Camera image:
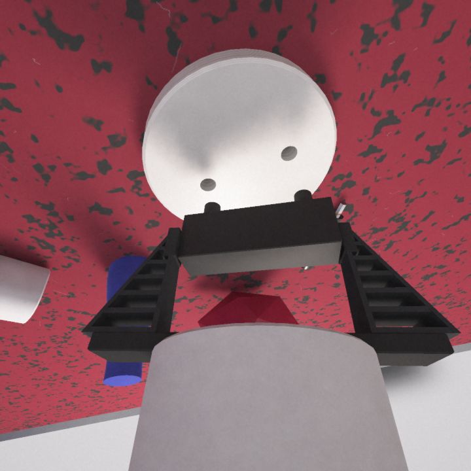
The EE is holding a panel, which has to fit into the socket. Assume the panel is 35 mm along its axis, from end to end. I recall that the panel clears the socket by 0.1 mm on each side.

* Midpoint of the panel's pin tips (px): (256, 200)
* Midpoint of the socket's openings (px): (247, 169)
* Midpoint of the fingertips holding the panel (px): (256, 232)
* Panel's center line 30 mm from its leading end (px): (257, 250)
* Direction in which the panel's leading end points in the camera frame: [0.03, -0.79, 0.61]
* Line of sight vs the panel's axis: 46 degrees
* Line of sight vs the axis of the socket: 37 degrees
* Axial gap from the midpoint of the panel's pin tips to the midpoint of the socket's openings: 18 mm
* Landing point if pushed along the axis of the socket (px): (249, 179)
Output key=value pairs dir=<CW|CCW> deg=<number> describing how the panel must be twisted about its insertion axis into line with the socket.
dir=CCW deg=7
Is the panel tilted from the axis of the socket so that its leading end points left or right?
Right
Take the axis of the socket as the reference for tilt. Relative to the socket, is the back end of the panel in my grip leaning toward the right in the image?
No
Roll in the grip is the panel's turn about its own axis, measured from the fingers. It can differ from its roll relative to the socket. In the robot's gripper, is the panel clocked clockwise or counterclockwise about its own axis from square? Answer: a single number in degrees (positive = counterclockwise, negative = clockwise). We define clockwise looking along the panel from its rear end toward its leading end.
7
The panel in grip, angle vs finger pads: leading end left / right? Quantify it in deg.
0 degrees
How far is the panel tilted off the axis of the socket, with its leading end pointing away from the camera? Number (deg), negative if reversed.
-1
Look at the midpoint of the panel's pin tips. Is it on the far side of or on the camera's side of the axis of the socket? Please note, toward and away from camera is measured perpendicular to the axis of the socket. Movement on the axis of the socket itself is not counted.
Far side
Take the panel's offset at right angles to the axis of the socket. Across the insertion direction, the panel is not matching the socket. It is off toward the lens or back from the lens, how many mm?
Back from the lens, 7 mm.
